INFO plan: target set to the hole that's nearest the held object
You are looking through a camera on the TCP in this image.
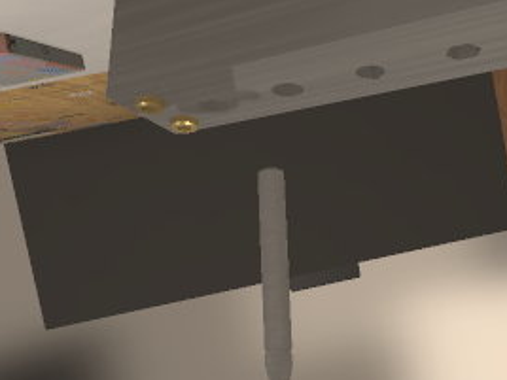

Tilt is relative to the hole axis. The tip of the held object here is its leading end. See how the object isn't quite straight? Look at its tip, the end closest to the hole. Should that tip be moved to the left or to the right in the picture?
Right
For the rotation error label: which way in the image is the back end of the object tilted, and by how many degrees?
Right, 3.1°
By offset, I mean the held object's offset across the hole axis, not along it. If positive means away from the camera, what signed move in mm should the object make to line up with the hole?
-2.0 mm
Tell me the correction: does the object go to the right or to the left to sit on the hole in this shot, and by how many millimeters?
To the right, 2.5 millimeters
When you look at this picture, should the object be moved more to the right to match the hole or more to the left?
right
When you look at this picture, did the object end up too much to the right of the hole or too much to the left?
left
